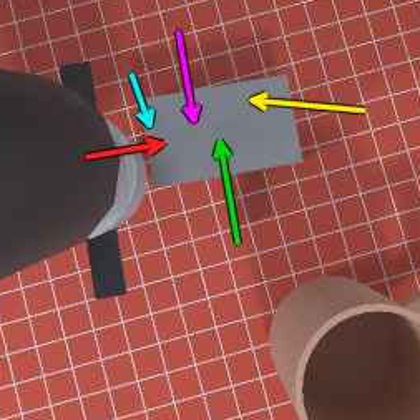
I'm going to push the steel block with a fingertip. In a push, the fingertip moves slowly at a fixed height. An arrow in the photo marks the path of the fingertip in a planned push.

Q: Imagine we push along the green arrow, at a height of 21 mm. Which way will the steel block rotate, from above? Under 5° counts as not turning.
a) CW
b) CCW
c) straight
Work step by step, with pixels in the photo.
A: The push goes from (237, 242) to (220, 142).
In the photo, it goes mostly up.
The center of mass is at (219, 133).
The push's line passes through the center of mass.
Pushing up, through the center of mass, slides it with almost no turn.
Answer: c
